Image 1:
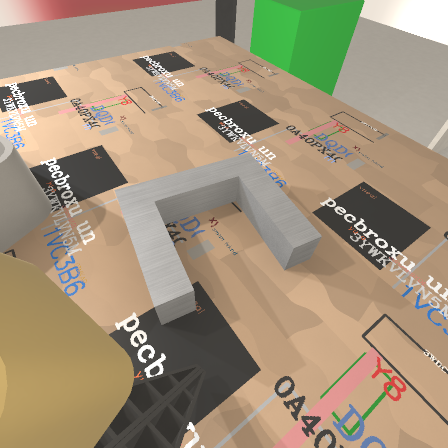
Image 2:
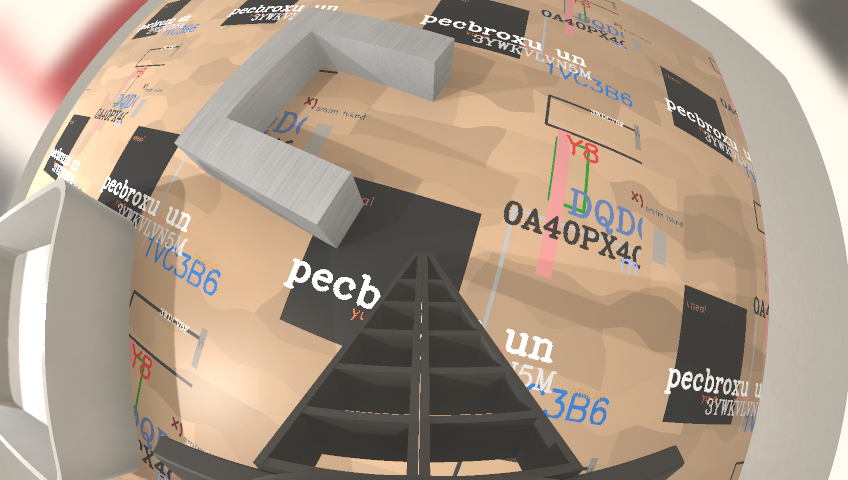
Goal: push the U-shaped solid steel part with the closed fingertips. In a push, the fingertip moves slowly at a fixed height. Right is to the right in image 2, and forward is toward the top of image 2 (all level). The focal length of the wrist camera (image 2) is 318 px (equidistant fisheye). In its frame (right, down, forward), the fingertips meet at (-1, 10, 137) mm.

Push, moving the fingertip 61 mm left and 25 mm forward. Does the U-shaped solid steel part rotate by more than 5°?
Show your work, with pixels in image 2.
The push goes from (422, 263) to (296, 211).
In image 2, it goes mostly left.
The center of mass is at (300, 94). Projected to the push's height, it's at (303, 101).
The push's line passes below the center of mass.
Pushing left, below the center of mass, turns it clockwise.
Answer: Yes

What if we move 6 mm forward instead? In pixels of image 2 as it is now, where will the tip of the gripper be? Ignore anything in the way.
(422, 250)
